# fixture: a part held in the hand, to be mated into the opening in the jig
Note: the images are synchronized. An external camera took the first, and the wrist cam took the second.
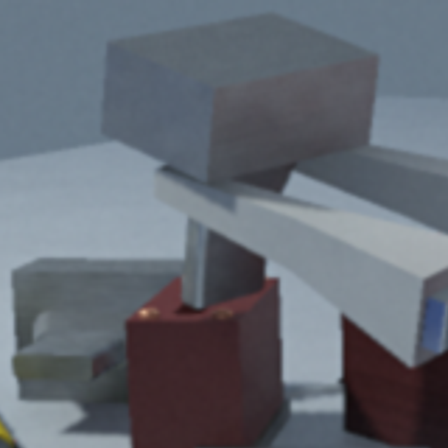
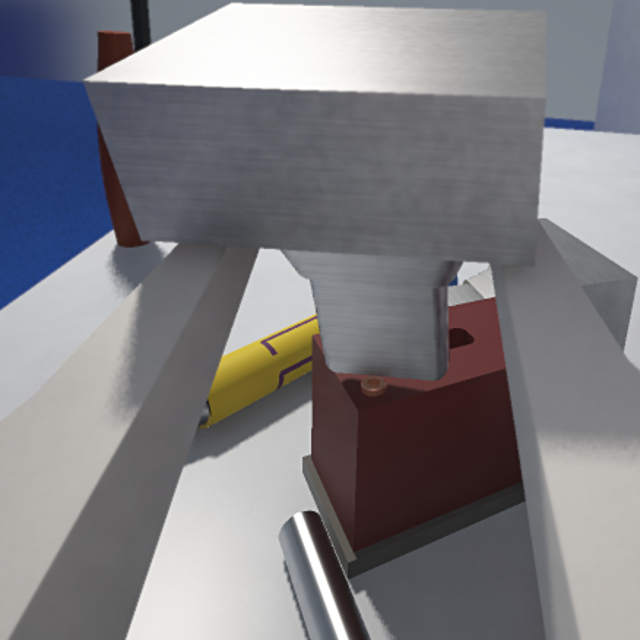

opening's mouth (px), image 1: x=195, y=305
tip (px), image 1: x=222, y=295
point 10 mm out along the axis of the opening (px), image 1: x=193, y=269
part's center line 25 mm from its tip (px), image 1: x=230, y=208
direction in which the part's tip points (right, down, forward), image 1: [-0.10, 0.89, 0.44]
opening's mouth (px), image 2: x=423, y=345
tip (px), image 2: x=388, y=363
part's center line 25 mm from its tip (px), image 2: x=378, y=270
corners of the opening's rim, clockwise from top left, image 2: x=365, y=348, x=461, y=326, x=478, y=342, x=379, y=367
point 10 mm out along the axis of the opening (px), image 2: x=426, y=308
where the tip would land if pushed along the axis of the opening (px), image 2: x=387, y=384
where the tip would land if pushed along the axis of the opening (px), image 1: x=223, y=314

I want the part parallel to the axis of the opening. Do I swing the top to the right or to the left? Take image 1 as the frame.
left

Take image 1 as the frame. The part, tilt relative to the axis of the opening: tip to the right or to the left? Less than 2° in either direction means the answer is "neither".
left

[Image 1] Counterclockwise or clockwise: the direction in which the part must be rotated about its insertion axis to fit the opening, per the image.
counterclockwise

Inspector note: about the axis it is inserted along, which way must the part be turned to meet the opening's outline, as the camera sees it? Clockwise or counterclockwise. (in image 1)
counterclockwise

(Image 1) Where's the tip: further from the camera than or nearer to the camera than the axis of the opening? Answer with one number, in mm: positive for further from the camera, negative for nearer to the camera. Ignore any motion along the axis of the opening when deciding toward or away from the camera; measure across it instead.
-15.8

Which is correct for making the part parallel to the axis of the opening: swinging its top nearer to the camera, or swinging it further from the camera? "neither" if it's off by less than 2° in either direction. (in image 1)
further

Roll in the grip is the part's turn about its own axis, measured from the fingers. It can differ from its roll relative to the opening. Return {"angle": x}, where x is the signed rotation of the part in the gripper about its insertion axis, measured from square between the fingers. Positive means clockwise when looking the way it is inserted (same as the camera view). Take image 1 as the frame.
{"angle": 11}

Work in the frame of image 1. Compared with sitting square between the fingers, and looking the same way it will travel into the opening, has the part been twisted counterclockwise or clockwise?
clockwise

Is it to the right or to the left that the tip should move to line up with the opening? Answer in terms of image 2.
right
